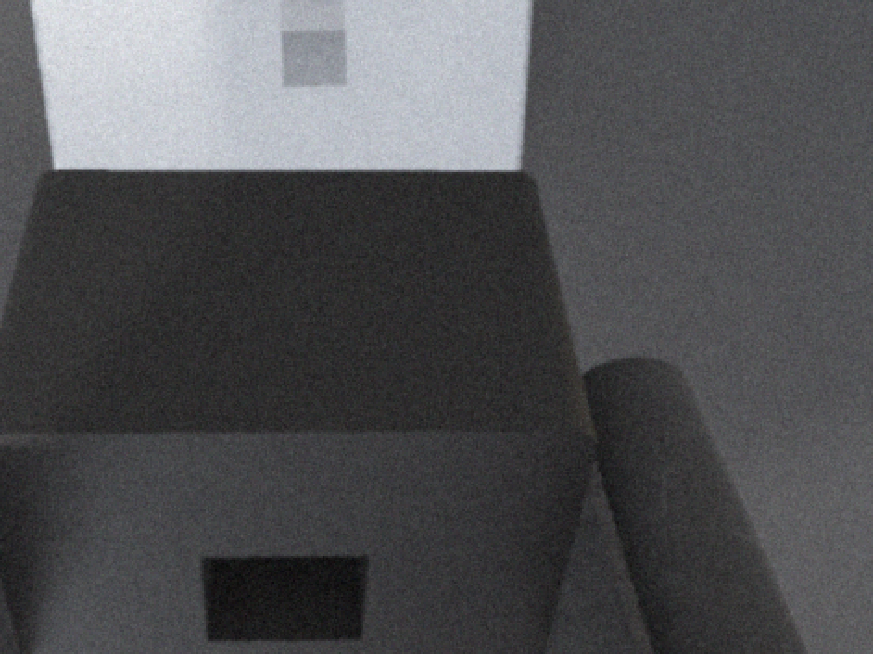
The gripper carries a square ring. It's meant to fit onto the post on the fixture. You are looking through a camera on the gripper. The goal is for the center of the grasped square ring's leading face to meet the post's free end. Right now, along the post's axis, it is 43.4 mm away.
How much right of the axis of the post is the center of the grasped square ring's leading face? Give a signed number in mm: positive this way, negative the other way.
-2.9
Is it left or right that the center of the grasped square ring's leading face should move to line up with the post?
Right
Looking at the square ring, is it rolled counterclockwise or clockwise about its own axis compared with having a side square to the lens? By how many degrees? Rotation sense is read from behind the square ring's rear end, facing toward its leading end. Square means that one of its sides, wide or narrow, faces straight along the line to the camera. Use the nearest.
0°
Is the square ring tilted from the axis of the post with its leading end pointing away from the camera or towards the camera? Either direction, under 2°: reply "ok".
Towards
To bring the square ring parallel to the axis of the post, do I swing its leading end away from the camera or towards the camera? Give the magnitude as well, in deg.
Away, 8°
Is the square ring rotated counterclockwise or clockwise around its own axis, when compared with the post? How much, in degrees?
Clockwise, 2°
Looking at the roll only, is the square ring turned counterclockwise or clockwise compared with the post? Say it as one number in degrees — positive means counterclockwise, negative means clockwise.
-2
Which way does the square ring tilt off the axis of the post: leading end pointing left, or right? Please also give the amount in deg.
Right, 1°
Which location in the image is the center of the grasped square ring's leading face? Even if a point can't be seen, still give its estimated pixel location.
(287,332)
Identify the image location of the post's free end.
(314,59)
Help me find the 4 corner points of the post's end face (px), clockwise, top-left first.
(280,31), (345,29), (346,85), (283,87)
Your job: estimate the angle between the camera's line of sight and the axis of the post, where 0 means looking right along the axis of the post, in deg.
29°
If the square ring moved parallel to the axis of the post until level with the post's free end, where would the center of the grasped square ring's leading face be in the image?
(288,60)
